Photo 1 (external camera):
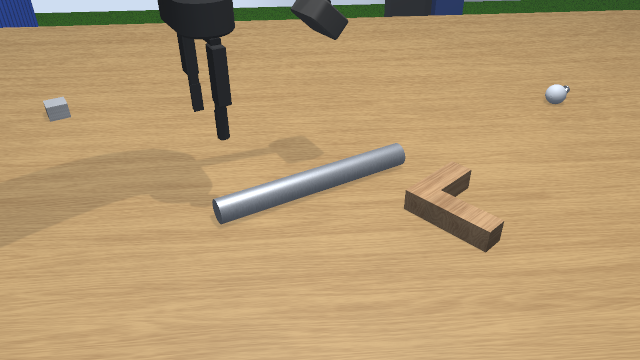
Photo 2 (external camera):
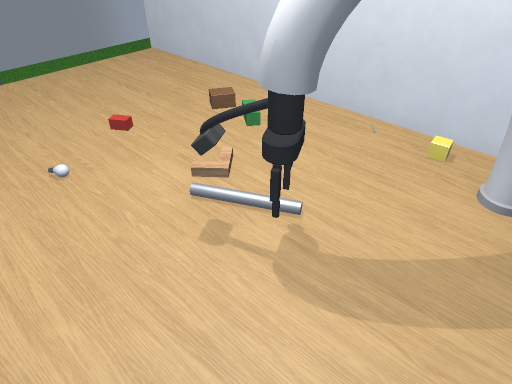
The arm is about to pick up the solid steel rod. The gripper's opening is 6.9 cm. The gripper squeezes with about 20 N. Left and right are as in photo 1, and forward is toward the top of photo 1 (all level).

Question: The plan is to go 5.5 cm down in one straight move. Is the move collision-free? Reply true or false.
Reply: true
